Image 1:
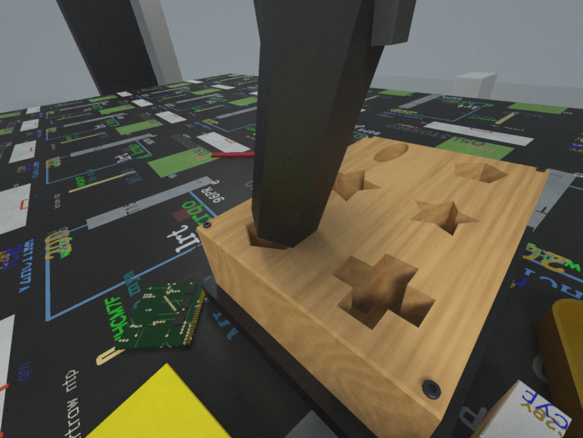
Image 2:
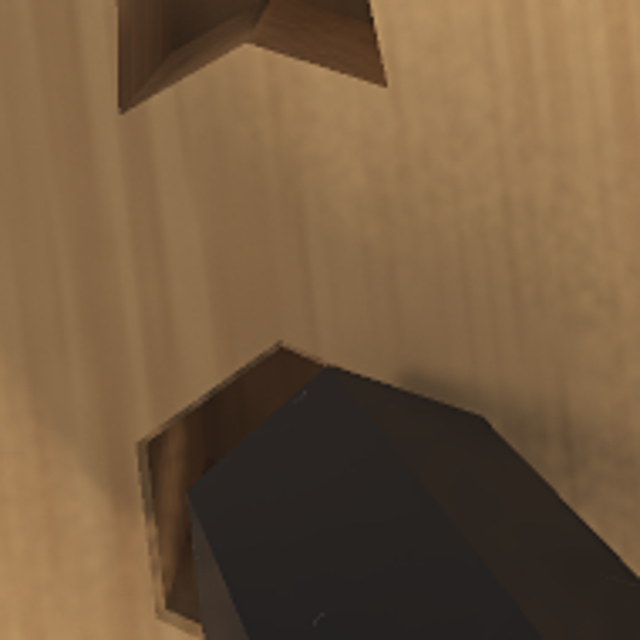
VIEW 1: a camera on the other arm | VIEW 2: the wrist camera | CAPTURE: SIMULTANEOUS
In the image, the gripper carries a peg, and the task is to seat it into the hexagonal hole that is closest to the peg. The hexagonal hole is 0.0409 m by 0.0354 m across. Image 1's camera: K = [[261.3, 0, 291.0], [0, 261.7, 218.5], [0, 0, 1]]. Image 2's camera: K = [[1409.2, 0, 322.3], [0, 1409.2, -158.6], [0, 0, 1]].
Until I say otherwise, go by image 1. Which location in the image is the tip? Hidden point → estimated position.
(283, 221)
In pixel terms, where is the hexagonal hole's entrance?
(276, 227)
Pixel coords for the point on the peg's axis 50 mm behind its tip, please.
(298, 149)
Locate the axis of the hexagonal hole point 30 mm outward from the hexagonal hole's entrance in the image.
(270, 184)
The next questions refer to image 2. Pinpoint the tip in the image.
(345, 534)
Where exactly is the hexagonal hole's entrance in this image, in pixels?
(300, 517)
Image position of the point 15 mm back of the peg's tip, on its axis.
(388, 603)
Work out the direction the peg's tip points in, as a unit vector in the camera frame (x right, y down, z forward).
[-0.28, -0.01, 0.96]
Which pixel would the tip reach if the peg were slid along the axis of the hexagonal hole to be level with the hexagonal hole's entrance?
(347, 503)
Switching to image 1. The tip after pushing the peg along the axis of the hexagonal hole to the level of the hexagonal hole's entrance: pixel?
(284, 230)
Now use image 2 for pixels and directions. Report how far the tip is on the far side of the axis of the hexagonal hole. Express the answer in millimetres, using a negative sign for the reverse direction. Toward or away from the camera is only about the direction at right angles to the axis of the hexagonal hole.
-2.4
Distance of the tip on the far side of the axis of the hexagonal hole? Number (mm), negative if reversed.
-2.4
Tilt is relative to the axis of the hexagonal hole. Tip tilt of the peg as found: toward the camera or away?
As found, the tip is tilted 3° away from the camera.
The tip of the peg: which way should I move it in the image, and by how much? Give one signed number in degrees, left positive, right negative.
-19°
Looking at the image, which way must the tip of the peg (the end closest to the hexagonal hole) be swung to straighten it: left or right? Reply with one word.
right
